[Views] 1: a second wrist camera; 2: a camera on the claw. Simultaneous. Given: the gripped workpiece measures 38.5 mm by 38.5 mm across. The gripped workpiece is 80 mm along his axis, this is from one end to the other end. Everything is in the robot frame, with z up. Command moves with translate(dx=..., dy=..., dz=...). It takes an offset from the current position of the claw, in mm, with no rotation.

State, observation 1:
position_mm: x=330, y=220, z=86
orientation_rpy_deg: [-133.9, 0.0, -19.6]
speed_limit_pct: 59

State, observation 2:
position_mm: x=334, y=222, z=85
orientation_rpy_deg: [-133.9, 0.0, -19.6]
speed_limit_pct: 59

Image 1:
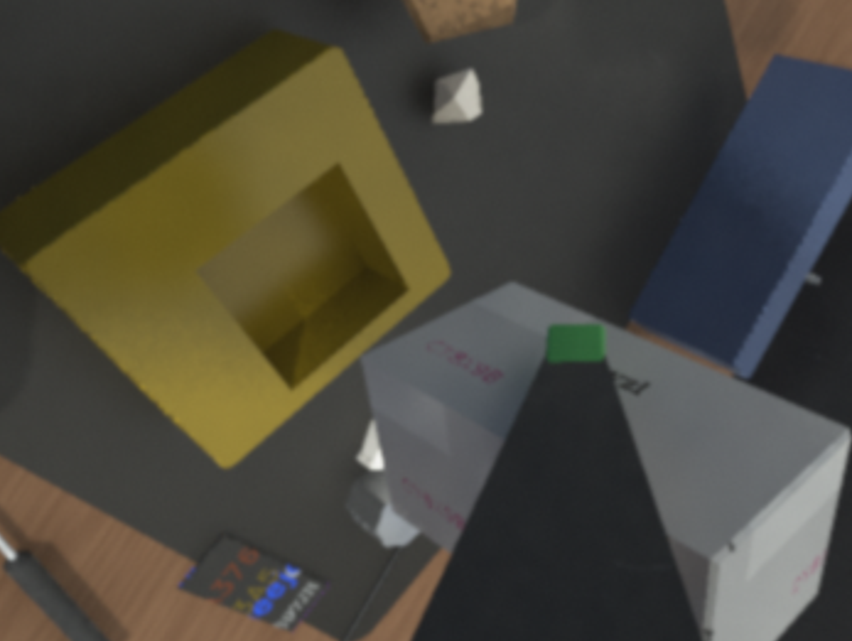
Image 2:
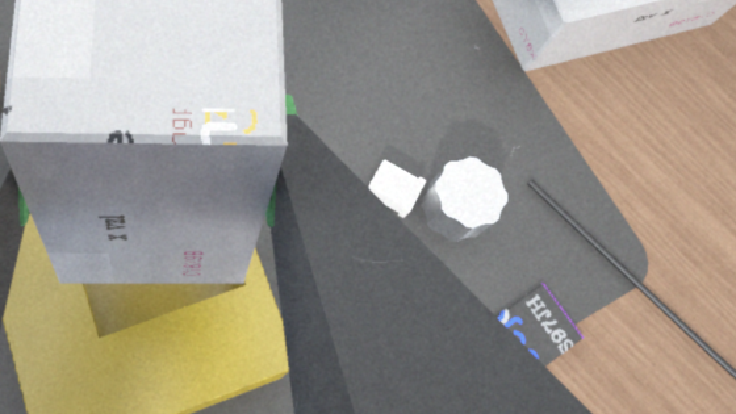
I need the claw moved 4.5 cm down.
translate(dx=0, dy=0, dz=-45)
